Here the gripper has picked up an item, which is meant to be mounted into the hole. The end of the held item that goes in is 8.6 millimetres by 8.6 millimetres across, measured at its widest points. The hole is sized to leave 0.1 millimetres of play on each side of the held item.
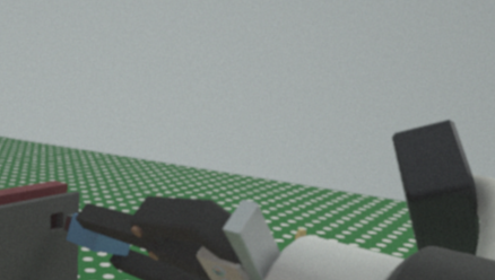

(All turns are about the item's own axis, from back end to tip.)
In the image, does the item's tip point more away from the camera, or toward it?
Away

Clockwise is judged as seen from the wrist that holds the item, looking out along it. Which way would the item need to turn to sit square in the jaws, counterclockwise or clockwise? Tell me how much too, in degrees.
Clockwise, 32°
